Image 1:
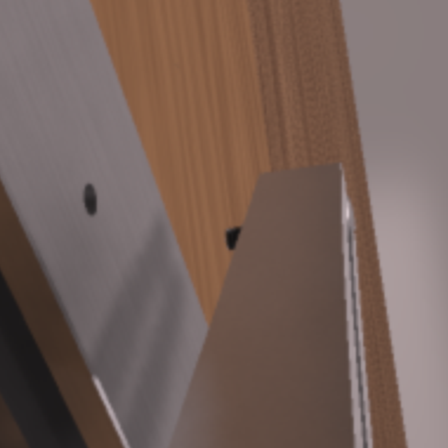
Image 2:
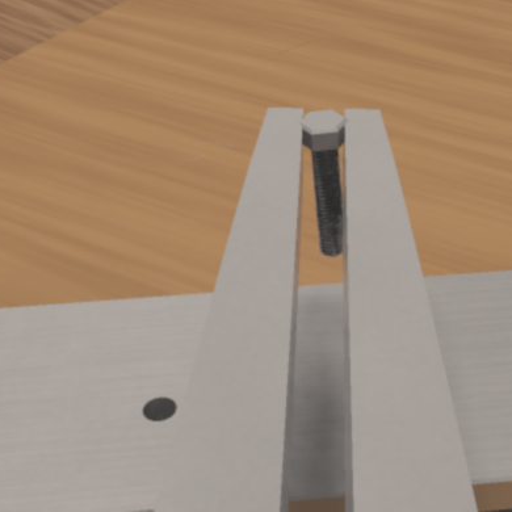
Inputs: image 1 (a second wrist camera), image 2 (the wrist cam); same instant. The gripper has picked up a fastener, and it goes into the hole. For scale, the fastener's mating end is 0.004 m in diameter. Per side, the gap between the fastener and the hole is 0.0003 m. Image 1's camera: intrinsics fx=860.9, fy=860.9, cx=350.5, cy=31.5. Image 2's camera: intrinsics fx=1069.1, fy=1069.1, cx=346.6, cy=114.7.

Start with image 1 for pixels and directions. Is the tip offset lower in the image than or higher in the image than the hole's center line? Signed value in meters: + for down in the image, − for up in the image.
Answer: 0.0095
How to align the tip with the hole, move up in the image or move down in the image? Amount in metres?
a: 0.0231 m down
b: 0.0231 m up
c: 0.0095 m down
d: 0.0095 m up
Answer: d
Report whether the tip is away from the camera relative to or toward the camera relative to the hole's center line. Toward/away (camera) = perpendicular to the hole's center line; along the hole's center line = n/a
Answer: Away
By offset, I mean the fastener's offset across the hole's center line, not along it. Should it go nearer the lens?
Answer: Yes
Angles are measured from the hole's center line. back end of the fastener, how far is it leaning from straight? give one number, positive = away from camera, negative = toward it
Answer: -2°
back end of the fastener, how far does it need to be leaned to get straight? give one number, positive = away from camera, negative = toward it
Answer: +2°
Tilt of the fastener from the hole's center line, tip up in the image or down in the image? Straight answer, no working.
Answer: Down
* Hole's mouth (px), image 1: (90,199)
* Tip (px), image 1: (227,239)
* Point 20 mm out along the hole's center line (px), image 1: (228,176)
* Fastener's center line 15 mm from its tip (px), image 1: (312,222)
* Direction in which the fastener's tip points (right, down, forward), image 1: [-0.97, 0.22, 0.09]
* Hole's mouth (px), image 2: (159,409)
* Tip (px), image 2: (332,249)
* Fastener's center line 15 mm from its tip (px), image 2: (325,162)
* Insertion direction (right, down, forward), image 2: [0.01, 0.88, 0.47]
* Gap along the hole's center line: 0.0113 m
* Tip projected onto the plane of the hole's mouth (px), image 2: (333,310)
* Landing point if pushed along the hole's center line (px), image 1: (164,250)
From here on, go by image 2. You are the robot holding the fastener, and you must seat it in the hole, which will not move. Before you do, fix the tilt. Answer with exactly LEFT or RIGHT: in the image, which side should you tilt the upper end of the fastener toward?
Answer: RIGHT
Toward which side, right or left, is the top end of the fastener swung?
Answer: left
